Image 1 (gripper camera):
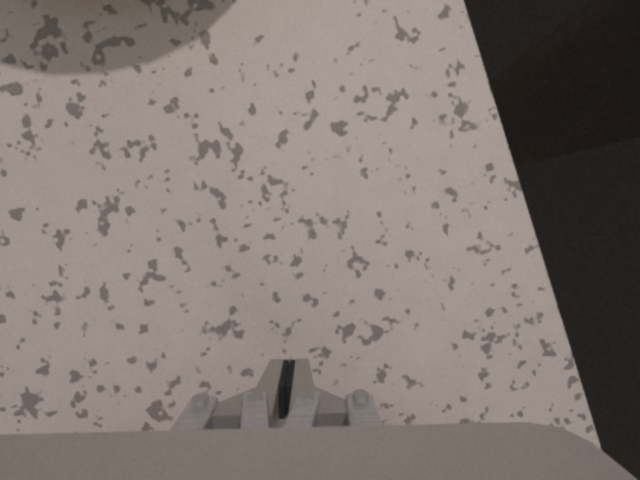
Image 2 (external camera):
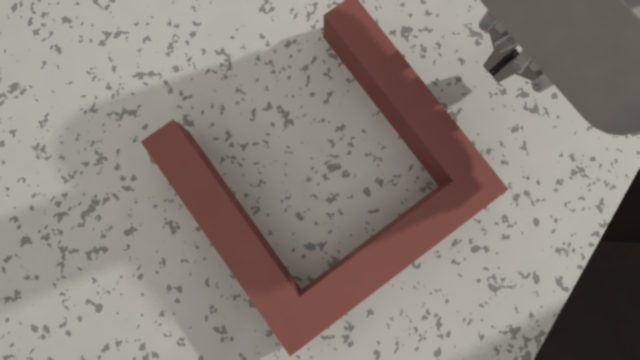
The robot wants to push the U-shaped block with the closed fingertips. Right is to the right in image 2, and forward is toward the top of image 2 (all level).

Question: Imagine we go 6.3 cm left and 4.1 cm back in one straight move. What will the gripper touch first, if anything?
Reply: The U-shaped block
